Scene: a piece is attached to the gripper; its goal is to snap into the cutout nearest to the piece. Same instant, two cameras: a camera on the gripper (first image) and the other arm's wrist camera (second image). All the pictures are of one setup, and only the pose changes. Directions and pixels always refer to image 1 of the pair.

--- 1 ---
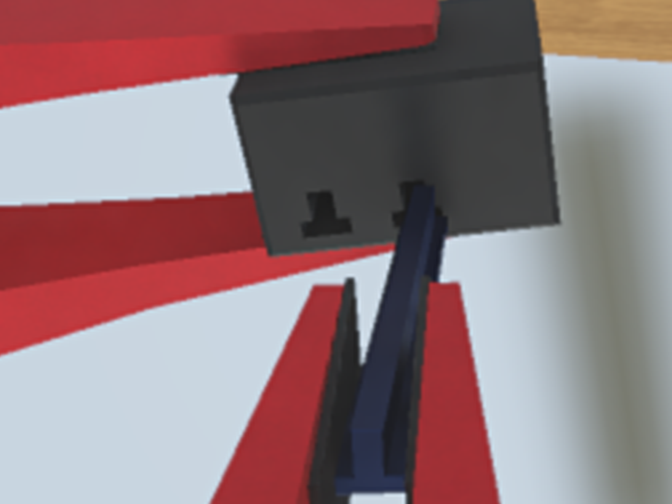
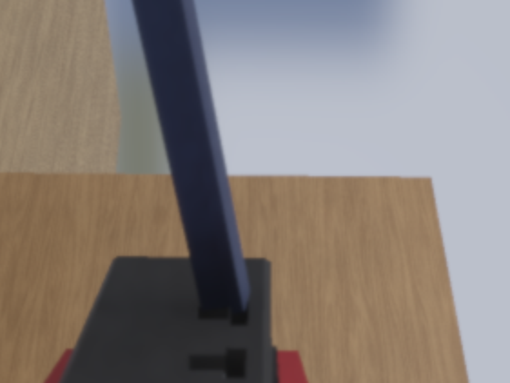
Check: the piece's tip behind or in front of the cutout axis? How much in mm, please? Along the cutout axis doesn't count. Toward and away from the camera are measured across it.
0.0 mm

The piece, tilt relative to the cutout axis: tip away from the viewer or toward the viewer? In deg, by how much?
9.8 degrees away
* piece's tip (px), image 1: (425, 206)
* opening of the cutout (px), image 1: (415, 203)
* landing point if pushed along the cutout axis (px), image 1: (425, 204)
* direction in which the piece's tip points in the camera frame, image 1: [-0.01, -0.32, 0.95]
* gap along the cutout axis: 0.8 mm

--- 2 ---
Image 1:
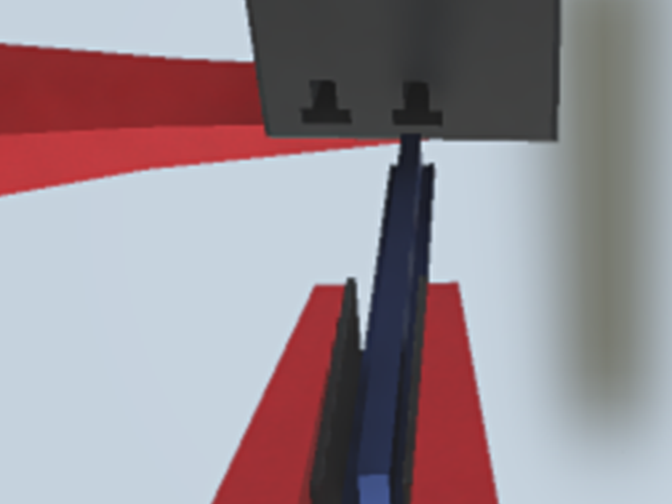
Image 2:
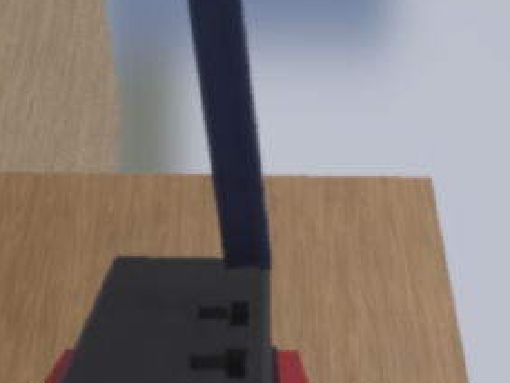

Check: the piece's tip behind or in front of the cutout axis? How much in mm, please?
4.0 mm behind

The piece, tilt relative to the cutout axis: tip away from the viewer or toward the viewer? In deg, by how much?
7.9 degrees away
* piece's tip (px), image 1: (412, 154)
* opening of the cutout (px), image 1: (416, 104)
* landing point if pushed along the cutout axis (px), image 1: (417, 125)
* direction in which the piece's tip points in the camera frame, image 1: [-0.04, -0.48, 0.88]
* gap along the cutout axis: 8.4 mm

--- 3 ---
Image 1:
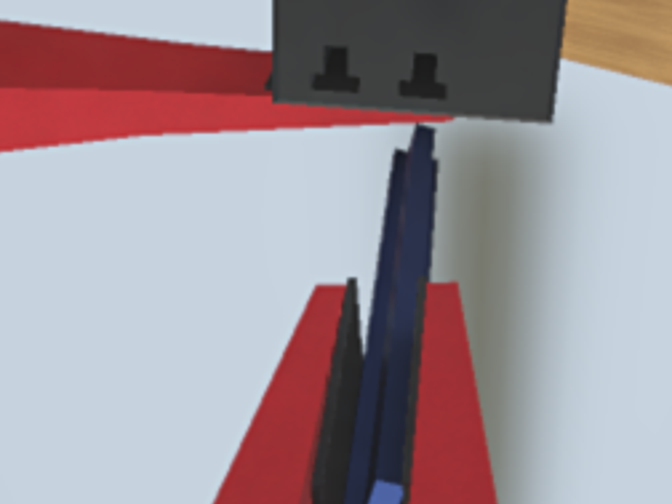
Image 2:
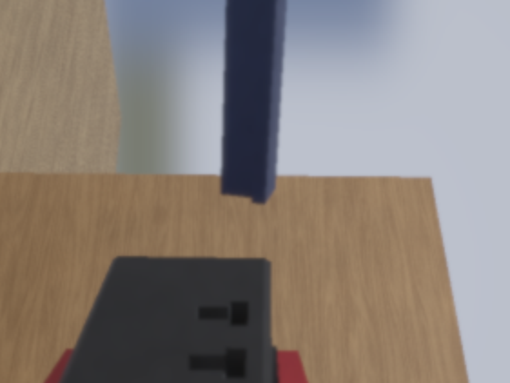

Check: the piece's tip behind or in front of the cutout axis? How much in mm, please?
3.7 mm behind

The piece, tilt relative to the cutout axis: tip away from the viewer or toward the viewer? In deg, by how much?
2.1 degrees toward
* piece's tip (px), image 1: (419, 144)
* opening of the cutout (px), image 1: (423, 76)
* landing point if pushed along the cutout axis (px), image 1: (424, 96)
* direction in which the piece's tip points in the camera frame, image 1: [-0.03, -0.51, 0.86]
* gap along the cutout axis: 19.2 mm
